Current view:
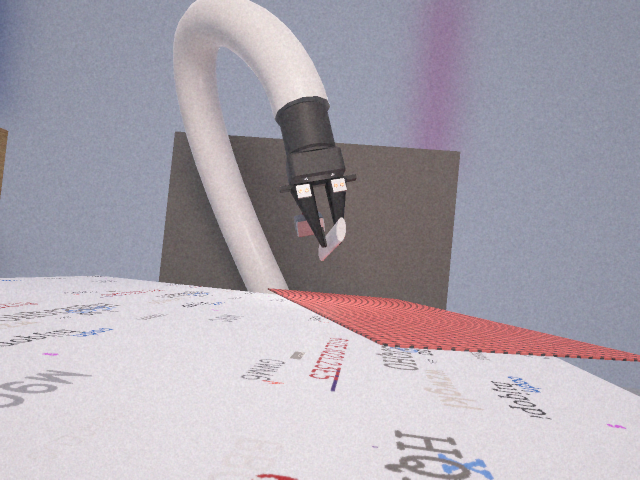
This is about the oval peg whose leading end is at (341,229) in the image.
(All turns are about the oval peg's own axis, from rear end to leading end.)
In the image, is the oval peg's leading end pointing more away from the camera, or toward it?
toward

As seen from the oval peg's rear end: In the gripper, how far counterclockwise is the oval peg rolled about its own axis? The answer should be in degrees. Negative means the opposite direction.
+15

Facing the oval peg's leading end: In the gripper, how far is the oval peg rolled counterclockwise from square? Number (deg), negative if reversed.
-15

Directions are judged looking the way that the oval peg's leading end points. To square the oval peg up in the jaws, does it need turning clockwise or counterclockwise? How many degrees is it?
clockwise, 15 deg
